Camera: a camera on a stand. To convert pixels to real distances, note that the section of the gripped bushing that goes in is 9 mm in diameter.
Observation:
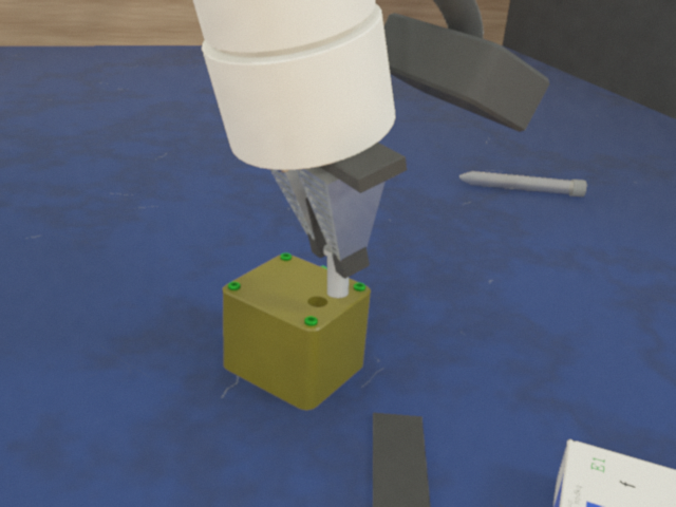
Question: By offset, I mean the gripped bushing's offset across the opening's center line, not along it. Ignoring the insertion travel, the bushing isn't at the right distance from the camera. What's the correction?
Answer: Move it farther from the camera.
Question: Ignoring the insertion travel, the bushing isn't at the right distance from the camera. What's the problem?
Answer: It's too close to the camera.
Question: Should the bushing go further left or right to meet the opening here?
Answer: left
